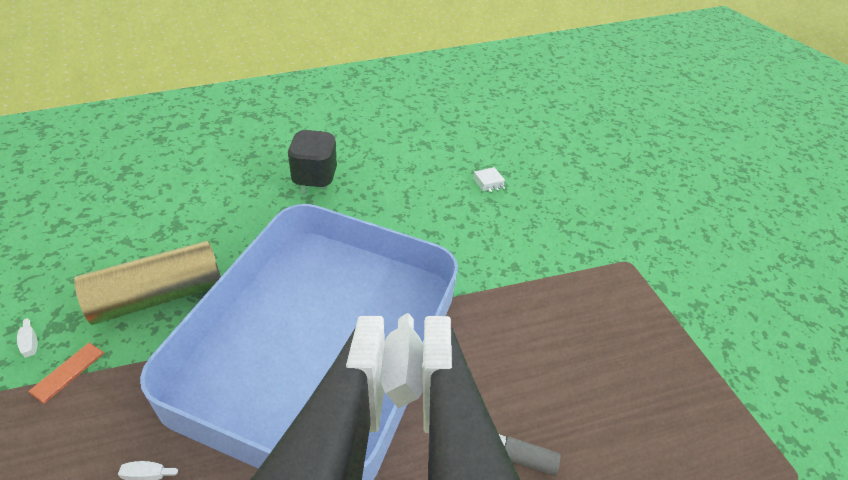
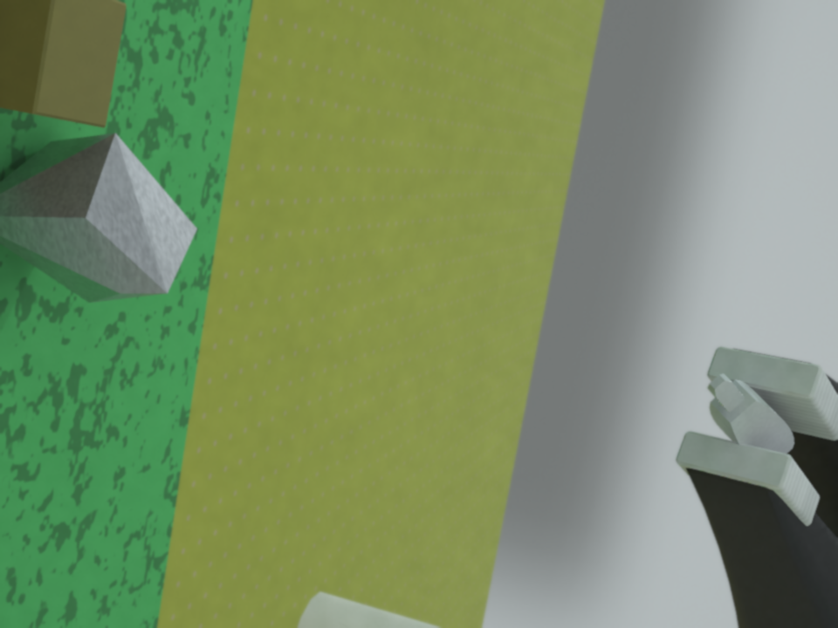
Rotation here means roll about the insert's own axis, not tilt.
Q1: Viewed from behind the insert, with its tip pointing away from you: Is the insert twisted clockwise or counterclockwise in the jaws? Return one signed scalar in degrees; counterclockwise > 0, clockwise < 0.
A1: 31
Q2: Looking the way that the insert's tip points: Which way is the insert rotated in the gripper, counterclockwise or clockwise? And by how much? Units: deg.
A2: counterclockwise, 31 degrees
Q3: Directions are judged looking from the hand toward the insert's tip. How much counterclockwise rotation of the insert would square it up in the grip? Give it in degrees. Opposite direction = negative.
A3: -31
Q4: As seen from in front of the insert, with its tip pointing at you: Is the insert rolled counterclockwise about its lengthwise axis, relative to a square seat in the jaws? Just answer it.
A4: no
